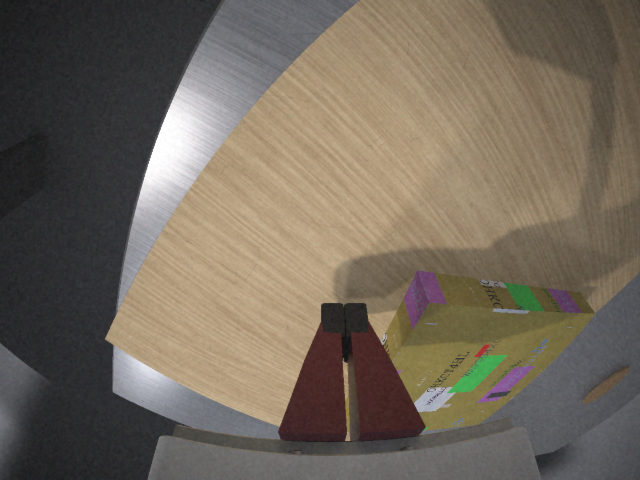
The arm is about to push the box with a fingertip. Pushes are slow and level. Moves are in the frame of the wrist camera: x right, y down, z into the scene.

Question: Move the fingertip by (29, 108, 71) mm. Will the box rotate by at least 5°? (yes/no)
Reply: yes
